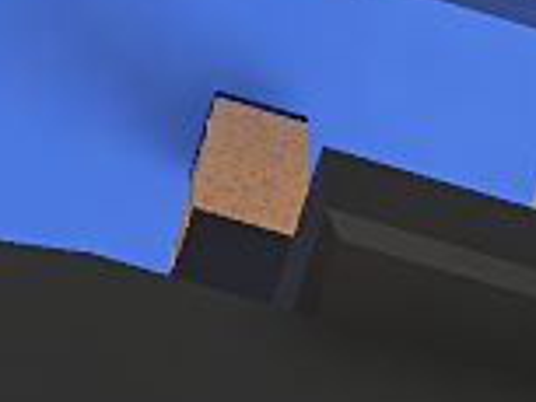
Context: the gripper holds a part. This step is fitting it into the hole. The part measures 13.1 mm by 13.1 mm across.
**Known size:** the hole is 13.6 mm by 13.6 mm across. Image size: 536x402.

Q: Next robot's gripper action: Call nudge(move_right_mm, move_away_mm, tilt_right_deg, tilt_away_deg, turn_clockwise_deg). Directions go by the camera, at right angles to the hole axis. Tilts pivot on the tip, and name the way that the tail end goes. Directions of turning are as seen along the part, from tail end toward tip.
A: nudge(-0.1, -0.1, 0, 0, 0)

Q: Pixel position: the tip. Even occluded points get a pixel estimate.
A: [248, 153]

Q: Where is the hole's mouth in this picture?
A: [248, 148]

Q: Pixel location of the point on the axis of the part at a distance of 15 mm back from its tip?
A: [243, 190]

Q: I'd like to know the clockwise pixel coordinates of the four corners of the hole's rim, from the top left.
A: [215, 89], [308, 117], [280, 205], [188, 178]

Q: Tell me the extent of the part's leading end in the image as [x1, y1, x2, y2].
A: [189, 96, 307, 210]

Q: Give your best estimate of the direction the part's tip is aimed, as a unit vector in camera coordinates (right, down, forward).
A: [0.02, -0.16, 0.99]

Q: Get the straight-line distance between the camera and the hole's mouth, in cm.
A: 18.6 cm

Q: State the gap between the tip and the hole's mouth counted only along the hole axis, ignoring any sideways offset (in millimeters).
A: 2.0 mm

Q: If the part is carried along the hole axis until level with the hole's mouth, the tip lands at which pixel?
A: [248, 149]

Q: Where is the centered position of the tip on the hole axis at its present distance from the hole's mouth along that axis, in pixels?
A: [247, 152]
